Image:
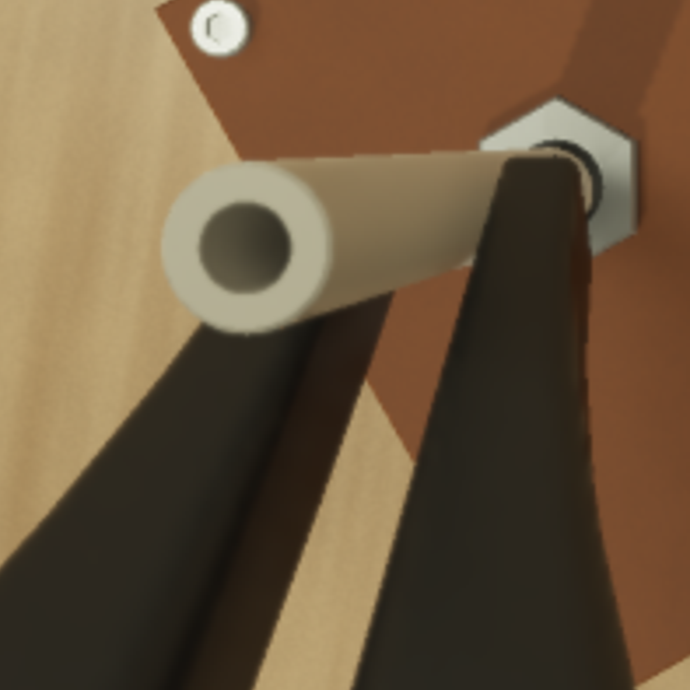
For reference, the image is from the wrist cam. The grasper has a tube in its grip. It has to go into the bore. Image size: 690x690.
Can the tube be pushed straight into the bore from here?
Yes. It's lined up and straight, so push it straight in.
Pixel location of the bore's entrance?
(555, 186)
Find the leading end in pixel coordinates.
(548, 191)
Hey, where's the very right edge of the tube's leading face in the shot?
(592, 191)
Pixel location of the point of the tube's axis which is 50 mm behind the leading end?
(402, 219)
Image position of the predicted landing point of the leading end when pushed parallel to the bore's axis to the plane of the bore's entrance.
(558, 189)
